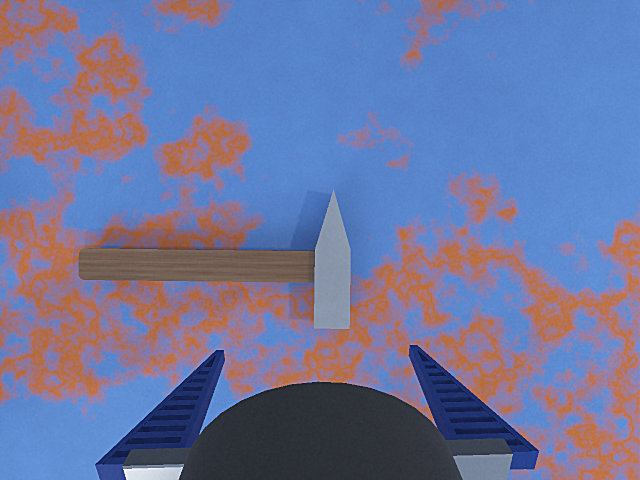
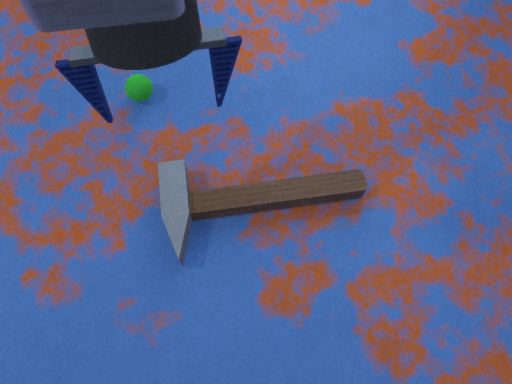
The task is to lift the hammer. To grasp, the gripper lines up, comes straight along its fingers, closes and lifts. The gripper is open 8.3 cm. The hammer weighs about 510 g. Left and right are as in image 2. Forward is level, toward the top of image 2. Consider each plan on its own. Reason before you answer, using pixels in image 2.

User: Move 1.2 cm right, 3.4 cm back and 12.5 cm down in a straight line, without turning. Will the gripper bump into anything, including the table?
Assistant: Path of the gripper's tip: [165, 112] to [196, 212]
Height above the table: 12.9 cm to 0.5 cm
After 11.4 cm, a finger hits the hammer at [233, 192].
Answer: Yes.

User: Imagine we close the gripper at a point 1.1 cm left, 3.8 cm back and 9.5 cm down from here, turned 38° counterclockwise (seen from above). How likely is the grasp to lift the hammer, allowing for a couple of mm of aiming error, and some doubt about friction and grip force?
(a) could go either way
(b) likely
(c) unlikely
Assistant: Open fingertips: [135, 234] and [199, 175]
Their height above the table: 3.5 cm
Way in: clear.
Between the pads: nothing. They close 0.7 cm short of it.
Answer: c

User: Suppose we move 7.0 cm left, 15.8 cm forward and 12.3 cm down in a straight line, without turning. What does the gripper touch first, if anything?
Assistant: Path of the gripper's tip: [165, 112] to [136, 62]
Height above the table: 12.9 cm to 0.7 cm
Nothing is in the way.
Answer: Nothing

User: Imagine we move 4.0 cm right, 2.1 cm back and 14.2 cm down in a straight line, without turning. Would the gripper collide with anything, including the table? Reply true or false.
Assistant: Path of the gripper's tip: [165, 112] to [225, 206]
Height above the table: 12.9 cm to -1.3 cm
After 10.7 cm, a finger hits the hammer at [167, 190].
Answer: true

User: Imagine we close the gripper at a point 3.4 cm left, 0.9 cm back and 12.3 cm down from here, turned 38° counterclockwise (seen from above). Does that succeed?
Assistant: Open fingertips: [122, 216] and [182, 162]
Their height above the table: 0.7 cm
Way in: clear.
The fingers overlap it by 2.1 cm from their tips.
They only catch its edge, so the first finger pushes it aside.
Answer: No
